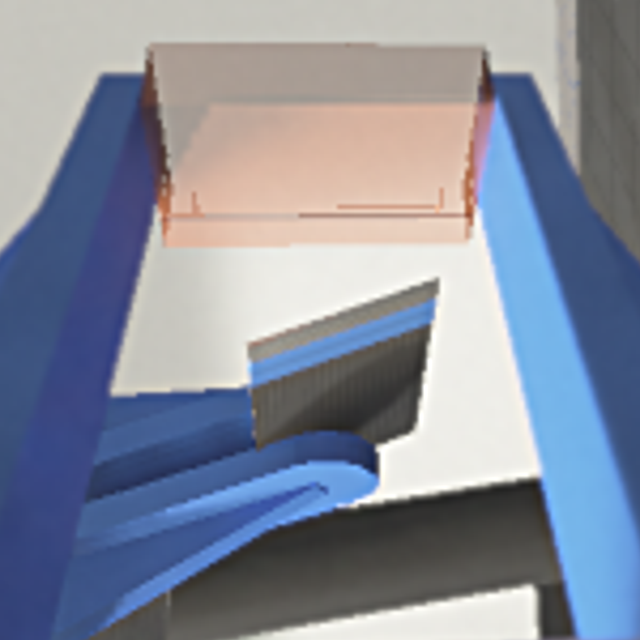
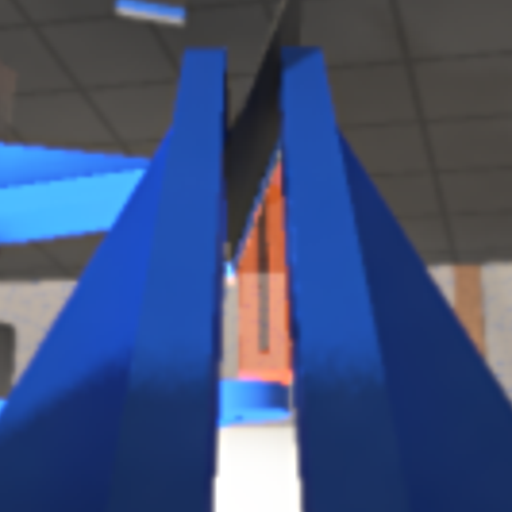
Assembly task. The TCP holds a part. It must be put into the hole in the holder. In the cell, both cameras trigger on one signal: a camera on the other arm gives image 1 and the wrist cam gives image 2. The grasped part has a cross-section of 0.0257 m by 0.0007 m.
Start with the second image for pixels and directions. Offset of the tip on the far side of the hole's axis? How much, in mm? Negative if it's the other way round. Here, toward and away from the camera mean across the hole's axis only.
3
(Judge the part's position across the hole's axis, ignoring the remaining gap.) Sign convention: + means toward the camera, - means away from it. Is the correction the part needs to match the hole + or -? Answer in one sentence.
The correction is +.
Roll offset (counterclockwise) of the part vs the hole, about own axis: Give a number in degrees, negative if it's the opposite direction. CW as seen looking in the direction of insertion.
-20.4
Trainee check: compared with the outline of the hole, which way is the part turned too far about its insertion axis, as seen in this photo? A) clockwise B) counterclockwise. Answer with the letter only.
A
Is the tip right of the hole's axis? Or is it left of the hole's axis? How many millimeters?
0 mm
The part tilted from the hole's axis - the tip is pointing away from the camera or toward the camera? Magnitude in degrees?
0.0°
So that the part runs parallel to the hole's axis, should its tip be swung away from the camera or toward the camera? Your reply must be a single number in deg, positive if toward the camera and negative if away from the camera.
0.0
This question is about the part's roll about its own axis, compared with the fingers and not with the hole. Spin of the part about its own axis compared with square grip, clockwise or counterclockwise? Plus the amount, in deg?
Clockwise, 20.4°
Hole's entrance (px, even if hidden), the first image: (318, 216)
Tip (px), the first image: (345, 311)
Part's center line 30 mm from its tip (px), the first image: (341, 418)
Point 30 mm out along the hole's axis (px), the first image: (318, 349)
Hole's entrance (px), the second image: (263, 261)
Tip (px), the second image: (262, 197)
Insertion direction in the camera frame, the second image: [-0.03, 0.48, 0.87]
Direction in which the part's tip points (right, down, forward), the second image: [-0.03, 0.48, 0.87]
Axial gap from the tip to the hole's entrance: 20 mm
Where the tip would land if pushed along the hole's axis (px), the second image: (262, 239)
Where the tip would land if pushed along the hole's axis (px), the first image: (349, 217)
